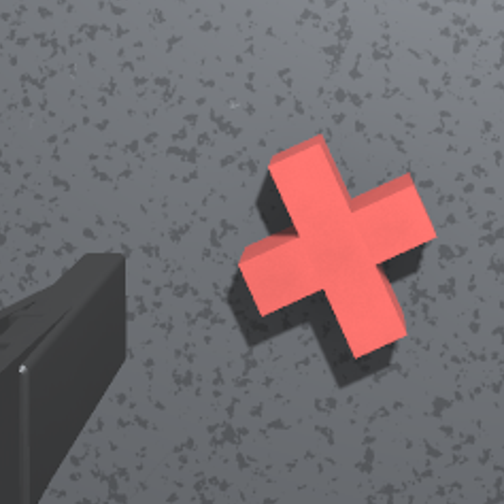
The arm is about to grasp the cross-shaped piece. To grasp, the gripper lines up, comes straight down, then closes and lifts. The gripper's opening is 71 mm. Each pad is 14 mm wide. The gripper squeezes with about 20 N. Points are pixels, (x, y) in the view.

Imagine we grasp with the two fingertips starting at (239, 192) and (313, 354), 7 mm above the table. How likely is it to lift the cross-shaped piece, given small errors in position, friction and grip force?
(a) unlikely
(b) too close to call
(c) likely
c
